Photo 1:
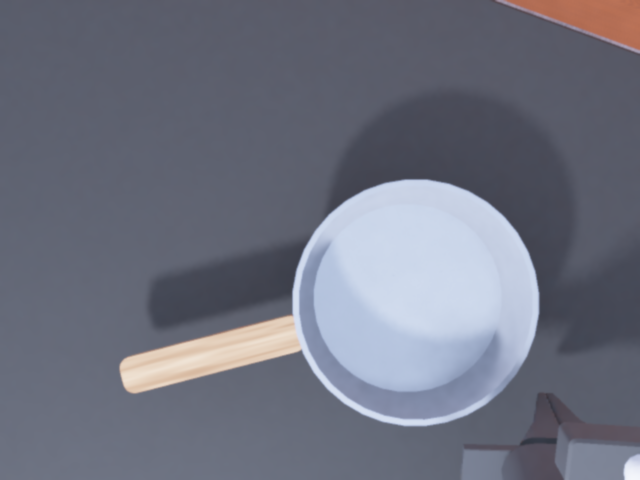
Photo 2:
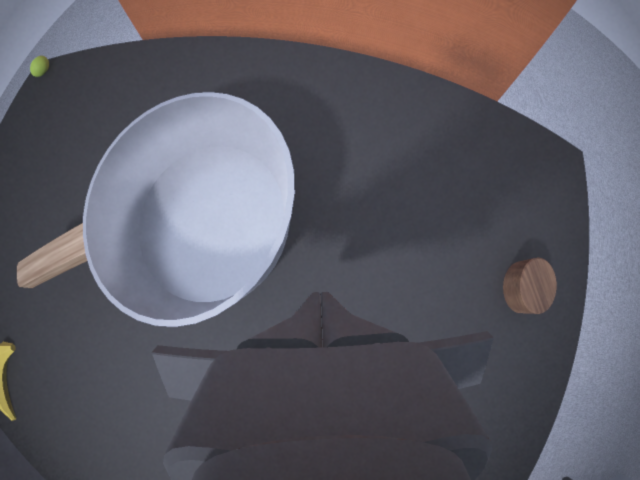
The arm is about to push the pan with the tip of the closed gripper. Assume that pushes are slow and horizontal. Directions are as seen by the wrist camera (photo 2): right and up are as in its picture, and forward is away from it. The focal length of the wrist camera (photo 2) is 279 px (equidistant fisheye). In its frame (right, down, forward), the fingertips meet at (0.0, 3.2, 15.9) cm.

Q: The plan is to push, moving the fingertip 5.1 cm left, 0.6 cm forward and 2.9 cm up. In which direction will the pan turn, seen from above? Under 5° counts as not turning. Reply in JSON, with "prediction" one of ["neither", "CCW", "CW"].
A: {"prediction": "neither"}

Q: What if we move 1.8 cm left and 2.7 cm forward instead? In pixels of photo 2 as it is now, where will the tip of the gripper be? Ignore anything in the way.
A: (293, 287)
